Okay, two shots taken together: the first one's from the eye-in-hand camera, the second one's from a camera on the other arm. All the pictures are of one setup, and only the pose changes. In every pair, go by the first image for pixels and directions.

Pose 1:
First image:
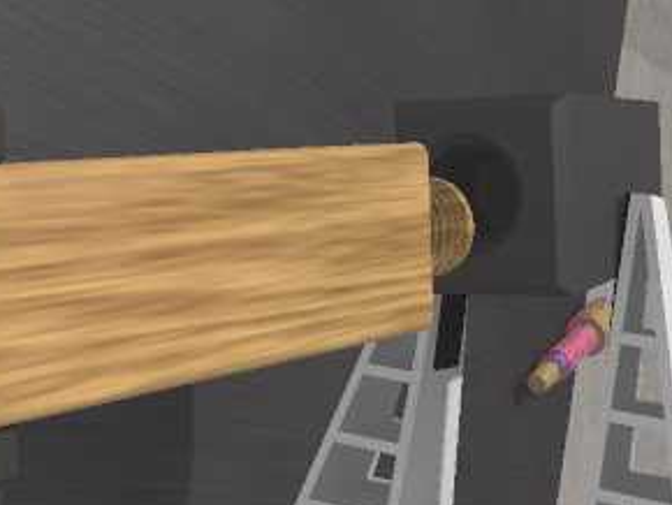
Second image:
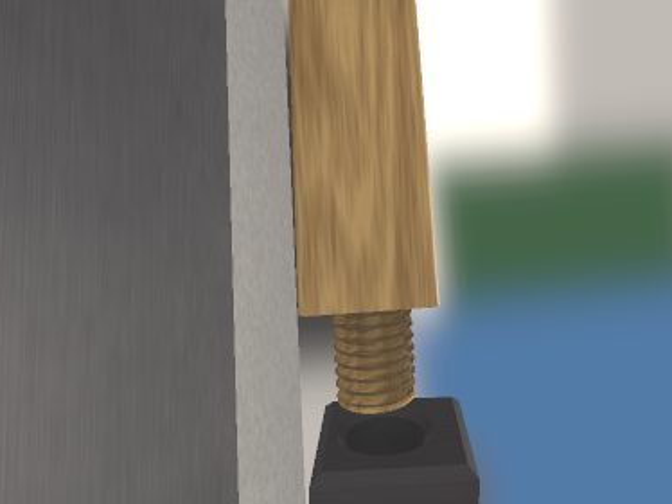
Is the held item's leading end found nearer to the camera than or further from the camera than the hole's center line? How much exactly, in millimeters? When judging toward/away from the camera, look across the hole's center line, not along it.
Further, 2.2 mm
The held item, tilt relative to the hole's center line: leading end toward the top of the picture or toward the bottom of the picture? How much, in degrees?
Down, 1 deg
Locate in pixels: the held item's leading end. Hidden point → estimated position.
(431, 225)
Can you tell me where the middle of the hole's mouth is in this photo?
(466, 195)
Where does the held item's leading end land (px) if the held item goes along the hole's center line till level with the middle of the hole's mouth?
(457, 221)

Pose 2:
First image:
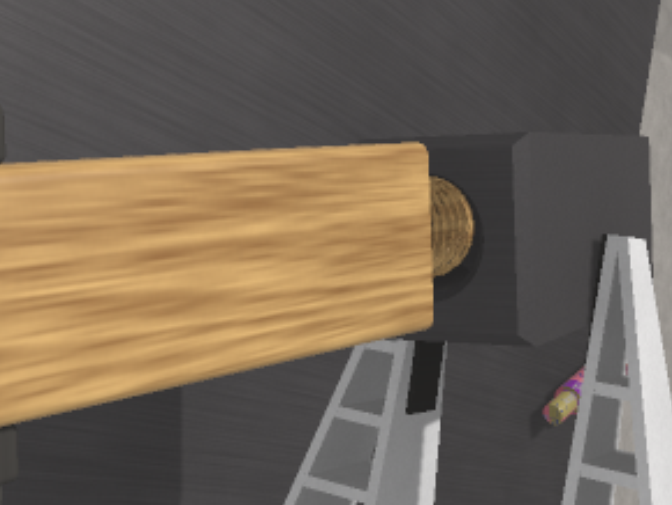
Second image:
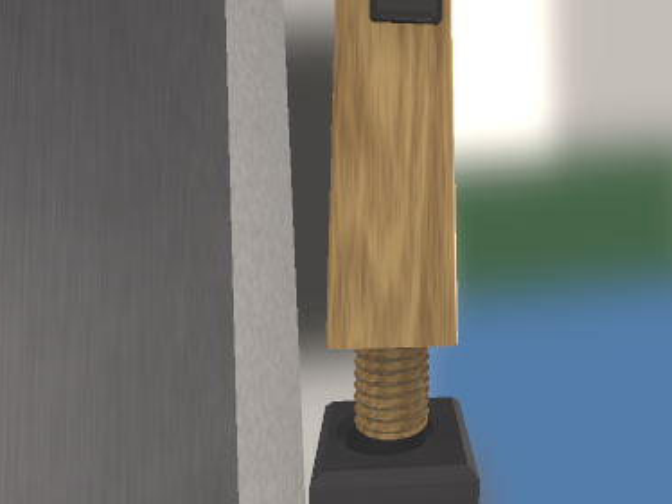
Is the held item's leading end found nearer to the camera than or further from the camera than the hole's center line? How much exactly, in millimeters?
Nearer, 1.6 mm
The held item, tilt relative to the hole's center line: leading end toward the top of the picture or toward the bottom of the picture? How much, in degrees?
0 deg
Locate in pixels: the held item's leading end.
(432, 225)
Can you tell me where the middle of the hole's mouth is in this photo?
(426, 238)
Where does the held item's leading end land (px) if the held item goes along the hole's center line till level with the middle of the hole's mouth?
(433, 225)

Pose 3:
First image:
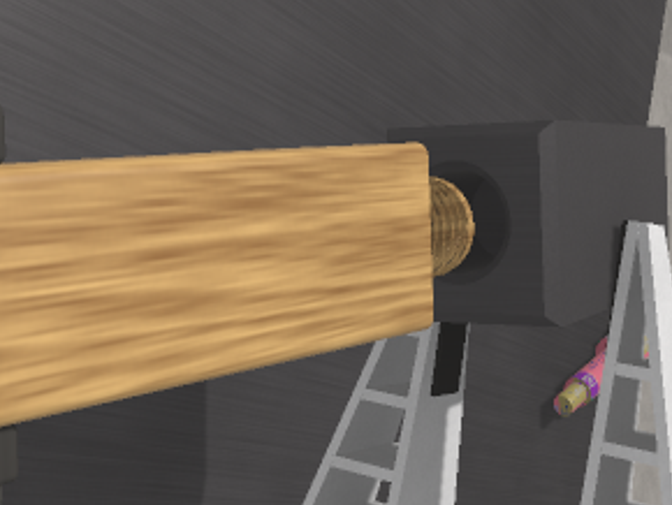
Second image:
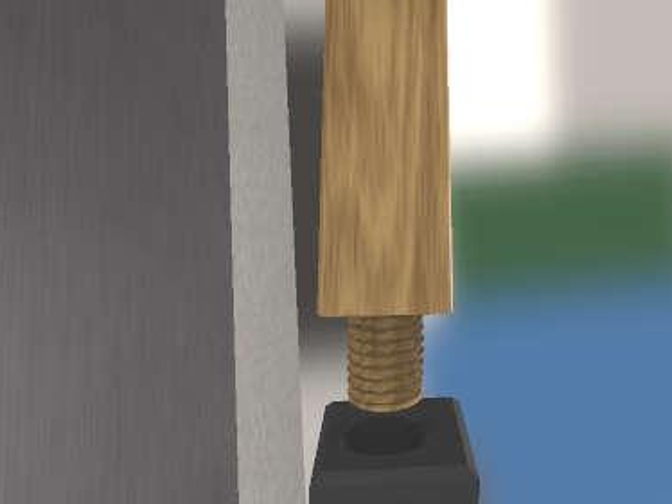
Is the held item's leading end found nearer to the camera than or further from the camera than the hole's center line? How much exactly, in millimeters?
0.0 mm
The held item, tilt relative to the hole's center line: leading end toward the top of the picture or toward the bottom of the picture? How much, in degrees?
0 deg
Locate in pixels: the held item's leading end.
(431, 225)
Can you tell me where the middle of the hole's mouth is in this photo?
(455, 222)
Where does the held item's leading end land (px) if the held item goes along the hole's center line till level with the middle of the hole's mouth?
(455, 222)

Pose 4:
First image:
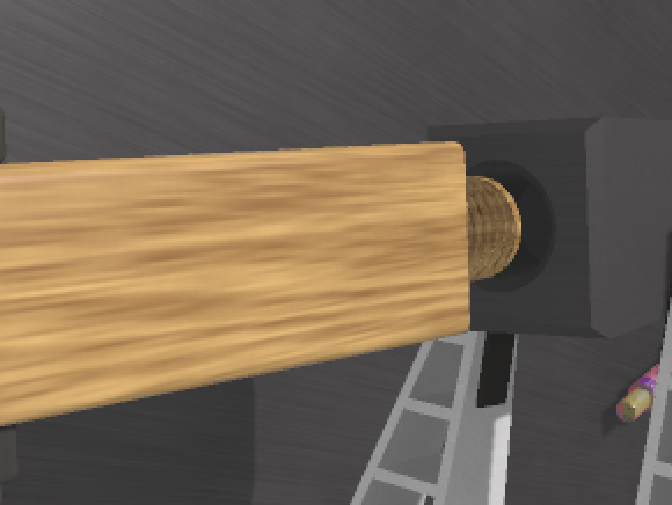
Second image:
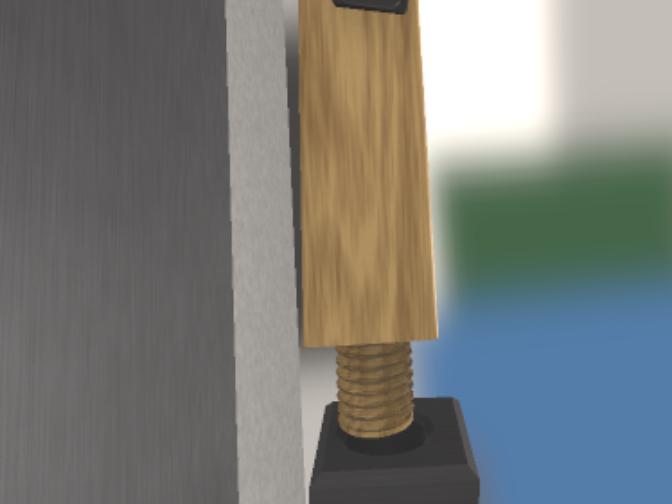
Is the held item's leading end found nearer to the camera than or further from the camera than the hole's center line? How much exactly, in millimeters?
Further, 1.8 mm
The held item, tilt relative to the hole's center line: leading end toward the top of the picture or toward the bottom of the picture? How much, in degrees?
0 deg
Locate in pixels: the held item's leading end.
(480, 226)
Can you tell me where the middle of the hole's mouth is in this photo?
(497, 226)
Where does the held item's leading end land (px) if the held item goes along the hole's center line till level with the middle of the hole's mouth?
(486, 225)
